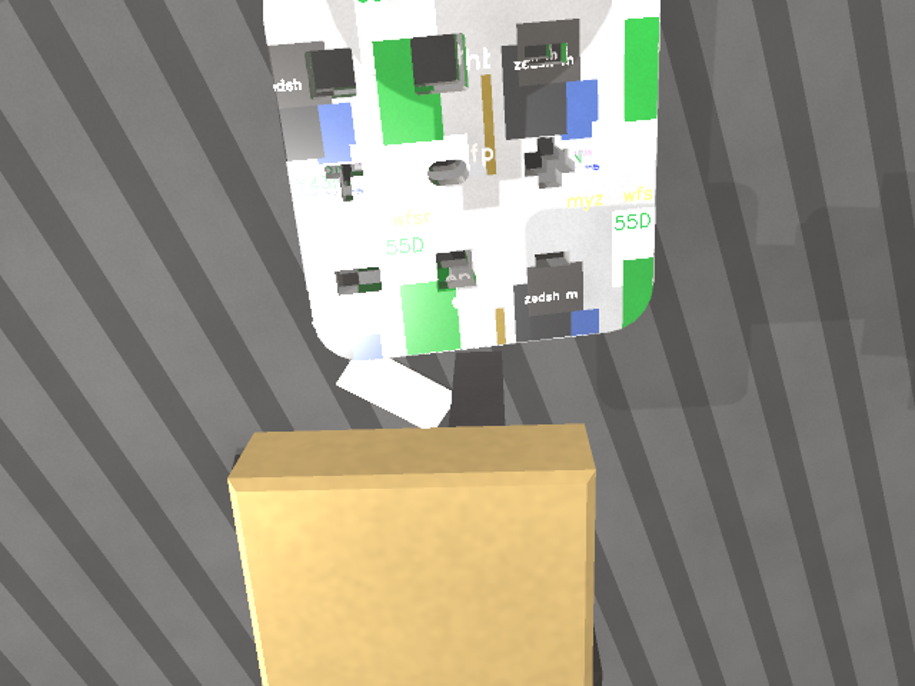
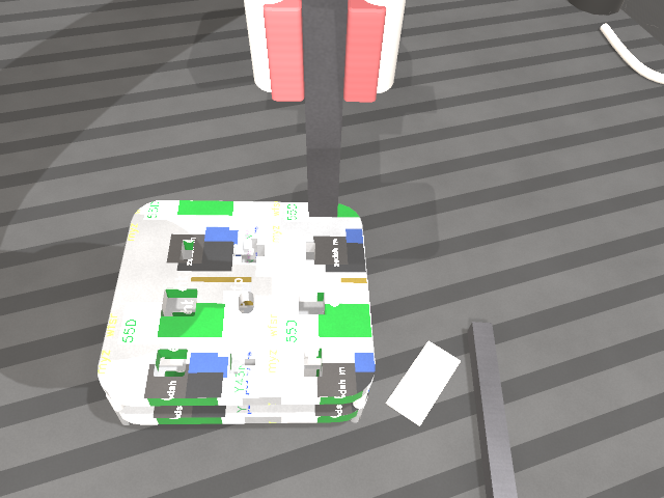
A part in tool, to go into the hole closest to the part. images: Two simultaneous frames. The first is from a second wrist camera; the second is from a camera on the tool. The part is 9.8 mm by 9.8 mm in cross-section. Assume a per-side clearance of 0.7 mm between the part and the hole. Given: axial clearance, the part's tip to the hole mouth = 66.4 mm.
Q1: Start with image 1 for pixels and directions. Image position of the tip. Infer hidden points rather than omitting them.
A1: (479, 372)
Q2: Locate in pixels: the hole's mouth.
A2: (456, 270)
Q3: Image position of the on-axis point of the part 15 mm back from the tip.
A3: (478, 401)
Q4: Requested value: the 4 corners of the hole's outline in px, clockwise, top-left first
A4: (435, 253), (474, 249), (476, 286), (439, 290)
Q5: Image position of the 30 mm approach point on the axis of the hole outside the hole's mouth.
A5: (469, 306)
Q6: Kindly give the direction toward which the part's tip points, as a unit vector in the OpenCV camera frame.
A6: [0.03, -0.36, 0.93]
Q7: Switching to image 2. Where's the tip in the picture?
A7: (323, 205)
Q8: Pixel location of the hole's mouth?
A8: (311, 302)
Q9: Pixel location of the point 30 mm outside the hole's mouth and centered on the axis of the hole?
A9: (314, 262)
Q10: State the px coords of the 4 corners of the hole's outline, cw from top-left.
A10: (298, 291), (324, 292), (324, 313), (299, 313)
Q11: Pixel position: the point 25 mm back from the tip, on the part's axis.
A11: (323, 160)
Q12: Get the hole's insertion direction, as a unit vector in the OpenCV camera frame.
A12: [-0.07, 0.61, 0.79]
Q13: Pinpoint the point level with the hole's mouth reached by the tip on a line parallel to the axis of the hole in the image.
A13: (314, 307)
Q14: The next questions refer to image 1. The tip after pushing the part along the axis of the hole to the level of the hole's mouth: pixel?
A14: (447, 274)
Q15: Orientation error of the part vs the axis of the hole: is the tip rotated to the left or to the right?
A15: Right
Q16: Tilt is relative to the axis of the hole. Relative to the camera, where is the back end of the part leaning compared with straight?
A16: Toward the camera
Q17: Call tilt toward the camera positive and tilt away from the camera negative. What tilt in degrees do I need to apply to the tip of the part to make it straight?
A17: +5°
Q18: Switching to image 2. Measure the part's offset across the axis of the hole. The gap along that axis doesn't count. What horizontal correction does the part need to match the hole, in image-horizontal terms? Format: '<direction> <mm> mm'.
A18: left 1.3 mm
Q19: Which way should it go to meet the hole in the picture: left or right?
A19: Left
